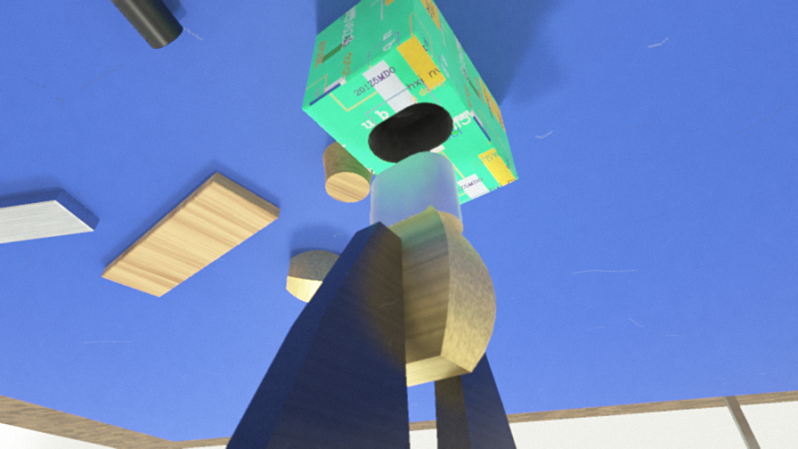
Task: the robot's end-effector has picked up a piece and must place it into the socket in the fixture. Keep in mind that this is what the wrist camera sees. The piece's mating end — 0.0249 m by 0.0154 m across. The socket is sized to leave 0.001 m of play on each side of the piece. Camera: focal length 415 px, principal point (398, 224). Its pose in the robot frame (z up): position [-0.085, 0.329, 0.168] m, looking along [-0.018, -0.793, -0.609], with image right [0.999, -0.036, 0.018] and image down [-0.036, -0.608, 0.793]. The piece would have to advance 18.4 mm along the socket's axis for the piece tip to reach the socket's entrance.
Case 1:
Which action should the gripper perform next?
It's lined up and straight, so guide it straight in.
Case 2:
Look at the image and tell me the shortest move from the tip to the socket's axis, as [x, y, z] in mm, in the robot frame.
[0.0, 0.0, 0.0]
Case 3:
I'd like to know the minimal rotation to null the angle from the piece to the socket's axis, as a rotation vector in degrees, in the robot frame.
[0, 0, 0]
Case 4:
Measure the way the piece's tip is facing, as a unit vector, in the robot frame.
[0.00, 0.00, -1.00]
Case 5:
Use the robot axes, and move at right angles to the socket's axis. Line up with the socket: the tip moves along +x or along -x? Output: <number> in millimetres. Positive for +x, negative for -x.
0.0
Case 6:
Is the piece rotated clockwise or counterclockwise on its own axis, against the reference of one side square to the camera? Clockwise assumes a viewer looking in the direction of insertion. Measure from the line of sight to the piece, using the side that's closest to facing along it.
Counterclockwise
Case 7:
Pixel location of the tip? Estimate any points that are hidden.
(412, 178)
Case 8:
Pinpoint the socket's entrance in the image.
(410, 134)
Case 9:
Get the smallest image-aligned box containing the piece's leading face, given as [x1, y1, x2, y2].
[373, 151, 452, 201]
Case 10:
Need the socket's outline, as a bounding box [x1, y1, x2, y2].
[370, 103, 451, 162]
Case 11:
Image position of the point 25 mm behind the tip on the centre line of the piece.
(416, 252)
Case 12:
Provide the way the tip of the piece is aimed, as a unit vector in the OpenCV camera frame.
[-0.02, -0.79, 0.61]
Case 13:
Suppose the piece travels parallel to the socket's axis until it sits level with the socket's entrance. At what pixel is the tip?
(410, 134)
